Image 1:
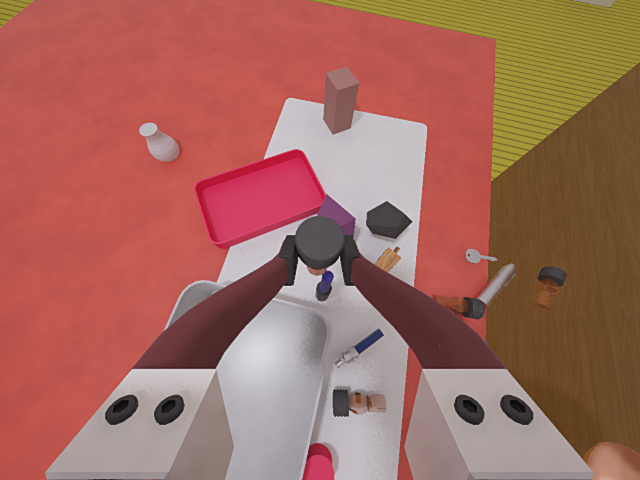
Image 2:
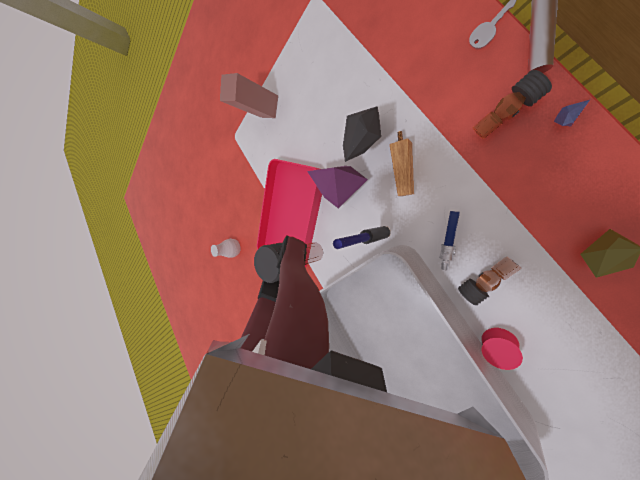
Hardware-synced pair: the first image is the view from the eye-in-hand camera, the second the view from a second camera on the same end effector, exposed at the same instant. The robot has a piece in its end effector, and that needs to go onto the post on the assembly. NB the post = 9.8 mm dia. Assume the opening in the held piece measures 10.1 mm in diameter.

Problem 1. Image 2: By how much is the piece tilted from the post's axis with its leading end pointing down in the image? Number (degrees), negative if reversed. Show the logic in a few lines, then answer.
Leading end at [315, 251]
50 mm back along its center line: [273, 262]
If it were straight, that would be at [273, 262]
The difference has a component of 0.2 px up in the image
At about 1.45 px/mm, that's 0.2 / 1.45 = 0.1 mm
Its rear end leans asin(0.1 / 50) = 0° that way
So: 0

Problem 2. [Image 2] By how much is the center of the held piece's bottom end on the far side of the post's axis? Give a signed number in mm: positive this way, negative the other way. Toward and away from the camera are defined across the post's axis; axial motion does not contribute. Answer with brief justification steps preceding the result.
Leading end at [315, 251], post at [337, 244]
Gap along the axis ≈ 21.2 mm
Pushed straight on, it lands at [328, 248]
Its miss has a component of 9.3 px away from the camera
Scale that way ≈ 0.91 px/mm
Offset = 9.3 / 0.91 = 10.2 mm
So: 10.2

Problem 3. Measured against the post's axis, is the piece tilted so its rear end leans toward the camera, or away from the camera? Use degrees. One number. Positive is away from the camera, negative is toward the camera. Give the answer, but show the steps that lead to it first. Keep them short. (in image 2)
If it were straight, the piece would be seen about 37° from end-on
It's seen about 37° from end-on
Its rear end leans 37 - 37 = 0°
So: 0
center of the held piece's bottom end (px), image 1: [317, 264]
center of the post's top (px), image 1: [327, 276]
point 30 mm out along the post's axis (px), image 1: [330, 267]
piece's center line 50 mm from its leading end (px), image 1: [319, 242]
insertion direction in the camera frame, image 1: [-0.03, 0.34, 0.94]
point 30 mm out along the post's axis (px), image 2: [318, 248]
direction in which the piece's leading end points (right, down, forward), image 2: [0.57, -0.11, 0.82]
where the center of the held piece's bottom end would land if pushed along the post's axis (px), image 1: [316, 271]
